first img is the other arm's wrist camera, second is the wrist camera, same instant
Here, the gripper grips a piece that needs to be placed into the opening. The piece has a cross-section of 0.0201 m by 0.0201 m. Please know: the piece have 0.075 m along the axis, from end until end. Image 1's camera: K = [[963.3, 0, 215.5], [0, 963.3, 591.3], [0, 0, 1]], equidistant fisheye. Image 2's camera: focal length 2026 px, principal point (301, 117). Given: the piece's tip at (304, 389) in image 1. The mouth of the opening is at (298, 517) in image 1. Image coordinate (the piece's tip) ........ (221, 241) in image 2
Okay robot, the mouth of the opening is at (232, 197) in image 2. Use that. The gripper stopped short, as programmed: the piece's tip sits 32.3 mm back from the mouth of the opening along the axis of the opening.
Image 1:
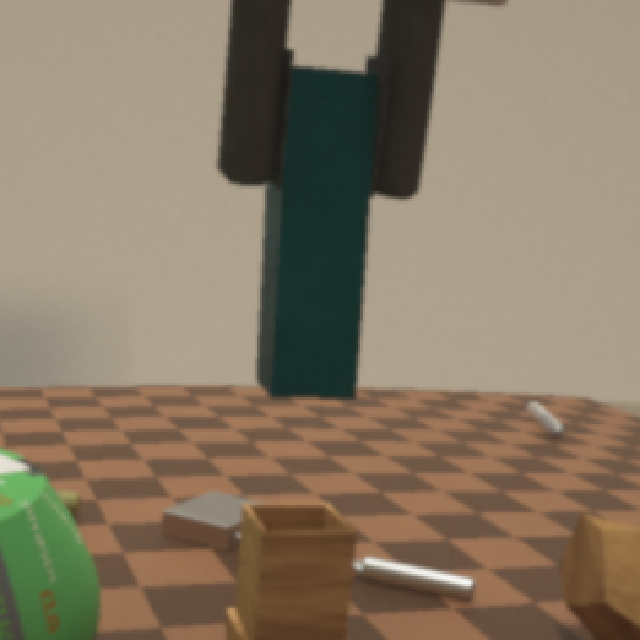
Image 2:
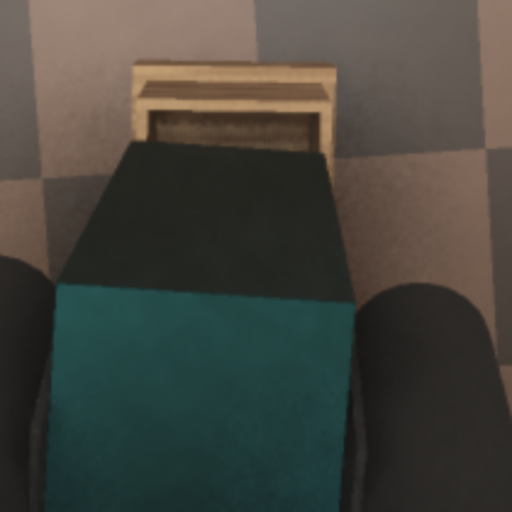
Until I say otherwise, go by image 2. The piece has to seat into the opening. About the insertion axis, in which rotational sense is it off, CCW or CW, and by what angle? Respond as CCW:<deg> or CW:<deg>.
CW:3
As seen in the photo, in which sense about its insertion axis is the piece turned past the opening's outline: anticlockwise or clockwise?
clockwise
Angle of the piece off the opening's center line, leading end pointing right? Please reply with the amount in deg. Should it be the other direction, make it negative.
1
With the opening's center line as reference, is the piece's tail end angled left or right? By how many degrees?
1° left
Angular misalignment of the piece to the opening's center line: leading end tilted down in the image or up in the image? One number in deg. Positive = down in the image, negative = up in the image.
-1
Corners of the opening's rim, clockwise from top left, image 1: (248, 505), (326, 505), (350, 531), (267, 531)
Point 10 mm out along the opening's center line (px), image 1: (301, 479)
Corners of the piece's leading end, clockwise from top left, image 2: (131, 139), (324, 152), (310, 342), (119, 329)
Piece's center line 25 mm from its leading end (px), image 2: (215, 289)
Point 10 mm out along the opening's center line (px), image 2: (232, 208)
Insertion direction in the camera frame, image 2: [-0.03, -0.09, 1.00]
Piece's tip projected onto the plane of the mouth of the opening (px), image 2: (223, 200)
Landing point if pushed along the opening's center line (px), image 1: (294, 518)
